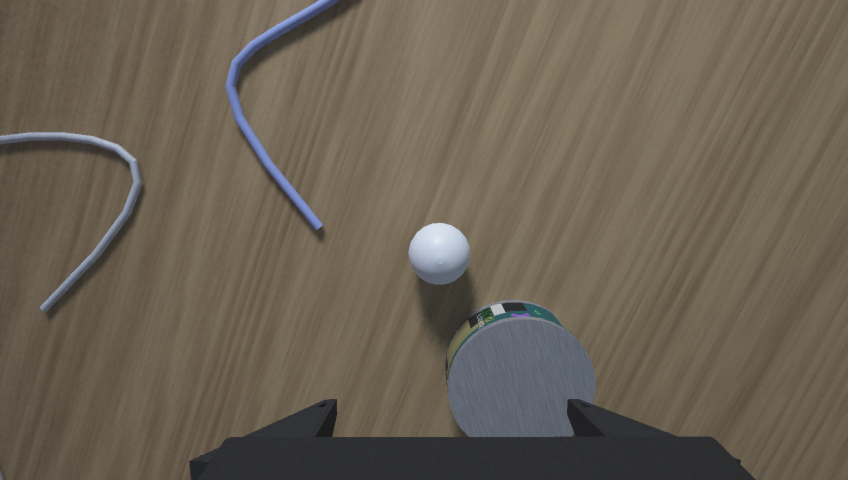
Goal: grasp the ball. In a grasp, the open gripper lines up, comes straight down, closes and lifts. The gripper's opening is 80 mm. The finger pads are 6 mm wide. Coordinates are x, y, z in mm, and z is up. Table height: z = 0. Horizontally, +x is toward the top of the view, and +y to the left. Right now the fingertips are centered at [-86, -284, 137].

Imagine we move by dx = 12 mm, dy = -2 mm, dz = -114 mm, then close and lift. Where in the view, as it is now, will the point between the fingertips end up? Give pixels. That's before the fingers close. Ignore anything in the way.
[443, 282]

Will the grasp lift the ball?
No
